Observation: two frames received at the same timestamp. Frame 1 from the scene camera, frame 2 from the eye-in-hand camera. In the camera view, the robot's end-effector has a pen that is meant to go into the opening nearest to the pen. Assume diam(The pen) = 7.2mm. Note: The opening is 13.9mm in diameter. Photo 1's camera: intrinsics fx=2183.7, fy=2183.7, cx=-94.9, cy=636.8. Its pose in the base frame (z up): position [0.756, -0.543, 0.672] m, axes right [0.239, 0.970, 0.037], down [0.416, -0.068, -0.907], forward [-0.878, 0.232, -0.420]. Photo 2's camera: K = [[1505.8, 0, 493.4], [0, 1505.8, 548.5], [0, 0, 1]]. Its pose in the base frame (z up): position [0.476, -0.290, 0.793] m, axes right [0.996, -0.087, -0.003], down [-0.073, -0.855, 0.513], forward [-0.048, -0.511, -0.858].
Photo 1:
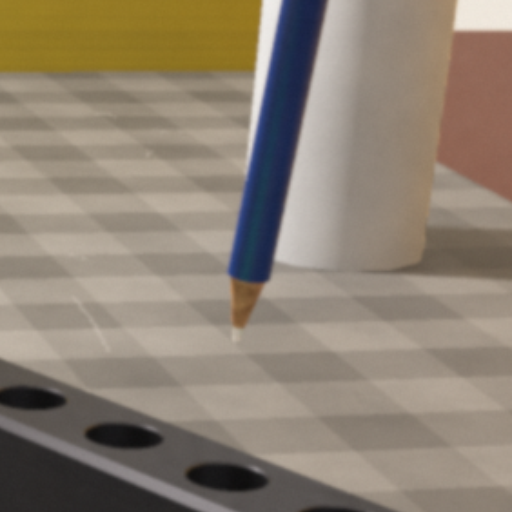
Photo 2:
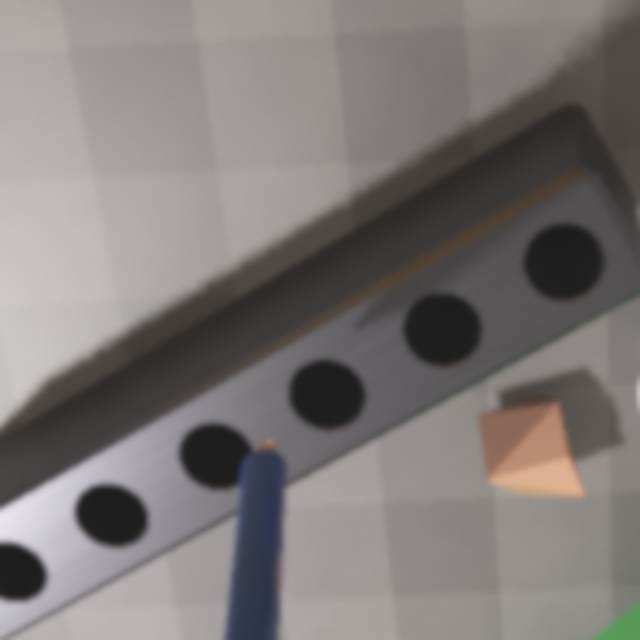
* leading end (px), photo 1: [235, 343]
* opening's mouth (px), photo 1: [227, 476]
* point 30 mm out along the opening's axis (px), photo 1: [245, 303]
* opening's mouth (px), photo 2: [326, 395]
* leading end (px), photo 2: [267, 439]
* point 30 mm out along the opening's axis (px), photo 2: [308, 473]
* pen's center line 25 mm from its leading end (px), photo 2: [262, 503]
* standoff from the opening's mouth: 2.09 cm
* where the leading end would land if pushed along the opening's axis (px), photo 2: [282, 387]
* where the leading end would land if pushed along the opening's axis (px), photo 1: [222, 460]

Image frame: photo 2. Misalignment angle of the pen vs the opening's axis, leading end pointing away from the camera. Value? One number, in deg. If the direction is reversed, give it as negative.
+5

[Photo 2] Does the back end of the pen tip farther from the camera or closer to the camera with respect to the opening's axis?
closer

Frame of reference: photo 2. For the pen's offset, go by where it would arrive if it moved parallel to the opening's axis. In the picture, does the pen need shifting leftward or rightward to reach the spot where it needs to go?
It needs shifting rightward.

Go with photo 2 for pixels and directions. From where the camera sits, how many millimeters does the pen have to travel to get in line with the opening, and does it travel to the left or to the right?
8.0 mm, to the right

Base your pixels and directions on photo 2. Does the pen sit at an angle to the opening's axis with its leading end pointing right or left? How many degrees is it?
5 deg left

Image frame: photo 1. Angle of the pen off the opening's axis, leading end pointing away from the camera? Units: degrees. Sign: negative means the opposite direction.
+5
